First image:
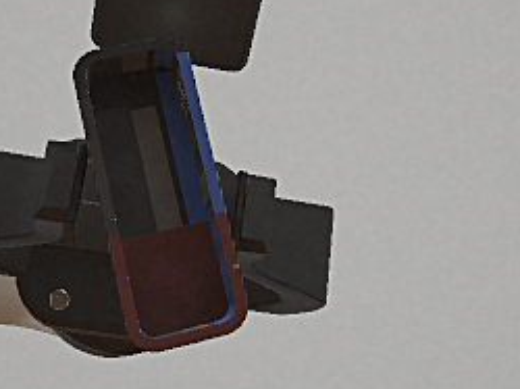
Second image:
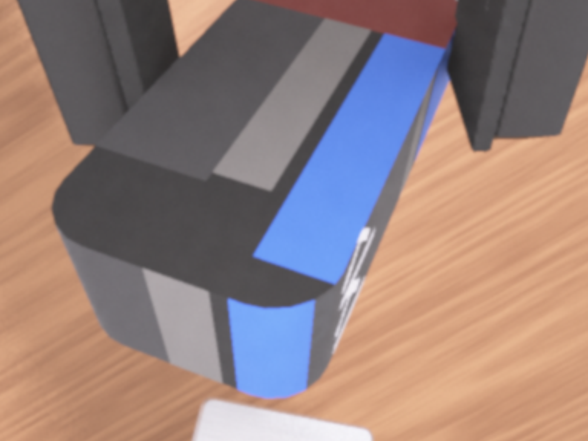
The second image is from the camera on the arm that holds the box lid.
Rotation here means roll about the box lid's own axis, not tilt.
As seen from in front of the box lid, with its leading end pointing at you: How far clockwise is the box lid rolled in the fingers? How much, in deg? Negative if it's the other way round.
-22

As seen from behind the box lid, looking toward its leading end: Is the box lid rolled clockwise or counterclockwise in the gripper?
clockwise

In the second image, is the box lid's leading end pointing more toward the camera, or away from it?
away

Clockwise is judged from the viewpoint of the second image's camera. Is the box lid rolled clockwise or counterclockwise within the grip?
clockwise

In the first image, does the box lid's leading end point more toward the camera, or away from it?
toward

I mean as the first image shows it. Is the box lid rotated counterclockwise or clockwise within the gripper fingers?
counterclockwise
